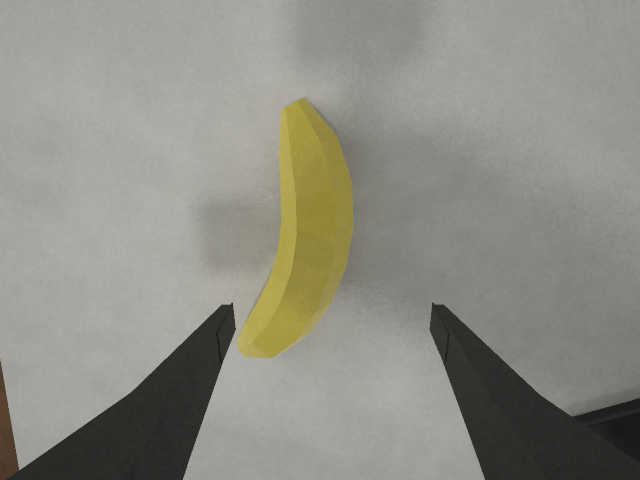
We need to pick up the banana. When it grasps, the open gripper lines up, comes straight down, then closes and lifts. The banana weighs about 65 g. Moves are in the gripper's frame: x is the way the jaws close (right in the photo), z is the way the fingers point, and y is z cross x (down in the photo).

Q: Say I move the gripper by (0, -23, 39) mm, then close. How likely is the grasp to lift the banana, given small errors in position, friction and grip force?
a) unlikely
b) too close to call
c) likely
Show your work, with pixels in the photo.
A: Open fingertips: (249, 226) and (413, 225)
Their height above the table: 10 mm
Way in: clear.
The fingers overlap it by 18 mm from their tips.
Width at the pads: 33 mm
Once gripped, the pads press on it about 5° from head-on.
Weight: about 65 g
Center of mass: (301, 256), 17 mm horizontally from the middle of where it's gripped
The pads can hold that.
Answer: c

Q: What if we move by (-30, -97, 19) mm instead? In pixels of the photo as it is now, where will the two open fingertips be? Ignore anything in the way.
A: (135, 43) and (353, 39)

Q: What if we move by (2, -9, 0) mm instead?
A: (238, 296) and (439, 296)
